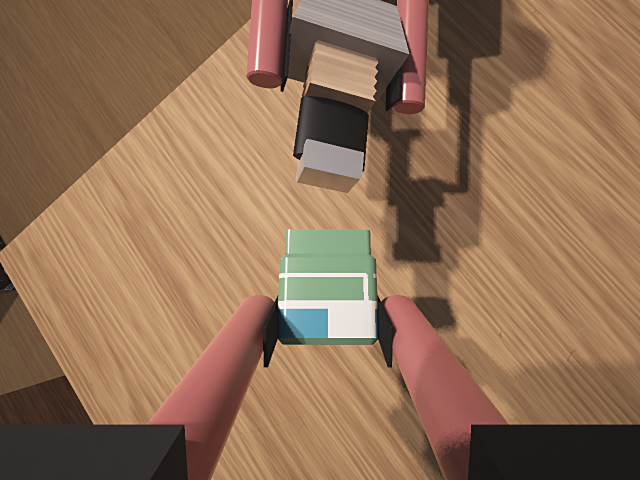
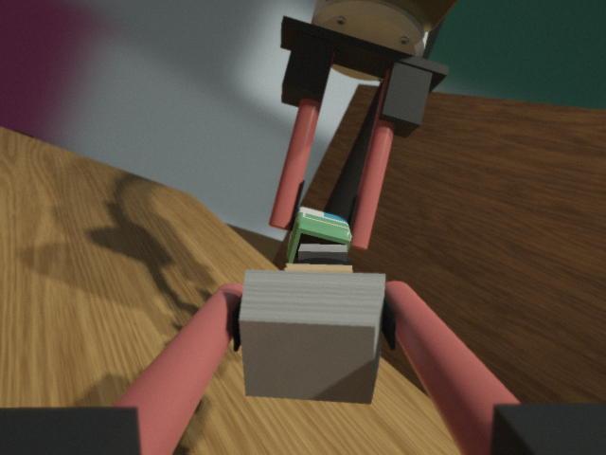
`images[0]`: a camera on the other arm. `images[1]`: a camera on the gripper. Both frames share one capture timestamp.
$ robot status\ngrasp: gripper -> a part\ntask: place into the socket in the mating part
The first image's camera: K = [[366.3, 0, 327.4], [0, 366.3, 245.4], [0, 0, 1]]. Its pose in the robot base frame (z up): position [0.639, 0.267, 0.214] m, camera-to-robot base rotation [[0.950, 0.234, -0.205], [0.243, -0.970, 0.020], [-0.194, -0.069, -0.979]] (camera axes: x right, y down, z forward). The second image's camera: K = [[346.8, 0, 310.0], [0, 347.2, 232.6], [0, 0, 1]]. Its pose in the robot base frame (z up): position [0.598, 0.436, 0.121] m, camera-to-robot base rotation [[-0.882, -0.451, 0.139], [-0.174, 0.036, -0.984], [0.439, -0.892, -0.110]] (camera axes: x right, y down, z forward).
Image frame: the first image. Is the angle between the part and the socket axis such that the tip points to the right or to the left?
left

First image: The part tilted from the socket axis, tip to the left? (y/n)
yes

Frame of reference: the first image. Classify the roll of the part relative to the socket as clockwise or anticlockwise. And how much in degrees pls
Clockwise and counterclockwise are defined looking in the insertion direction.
15.9 degrees anticlockwise

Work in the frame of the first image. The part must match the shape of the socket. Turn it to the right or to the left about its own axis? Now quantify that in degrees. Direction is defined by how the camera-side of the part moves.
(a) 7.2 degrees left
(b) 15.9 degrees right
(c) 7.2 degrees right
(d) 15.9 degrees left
d

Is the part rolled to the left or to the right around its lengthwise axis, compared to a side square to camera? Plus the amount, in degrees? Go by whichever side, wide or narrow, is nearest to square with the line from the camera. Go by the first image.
13.0 degrees right

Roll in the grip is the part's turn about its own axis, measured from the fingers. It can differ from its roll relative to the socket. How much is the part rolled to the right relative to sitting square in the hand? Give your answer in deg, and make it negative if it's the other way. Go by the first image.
-0.1

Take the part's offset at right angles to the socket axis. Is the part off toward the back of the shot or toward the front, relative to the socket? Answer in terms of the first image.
Toward the front

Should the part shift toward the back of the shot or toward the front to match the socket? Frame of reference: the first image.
Toward the back
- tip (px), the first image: (327, 180)
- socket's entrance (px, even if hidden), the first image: (327, 238)
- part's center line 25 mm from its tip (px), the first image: (334, 115)
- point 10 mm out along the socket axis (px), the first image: (327, 210)
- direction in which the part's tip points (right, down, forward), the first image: [-0.10, 0.96, -0.26]
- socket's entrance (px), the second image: (319, 253)
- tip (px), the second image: (323, 258)
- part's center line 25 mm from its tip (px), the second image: (319, 284)
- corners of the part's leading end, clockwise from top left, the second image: (302, 243), (345, 244), (345, 272), (302, 271)
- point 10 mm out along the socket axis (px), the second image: (319, 262)
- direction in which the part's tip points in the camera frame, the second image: [0.10, -0.30, 0.95]
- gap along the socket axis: 18.2 mm
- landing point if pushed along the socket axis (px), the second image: (322, 242)
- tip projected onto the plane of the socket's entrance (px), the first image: (327, 233)
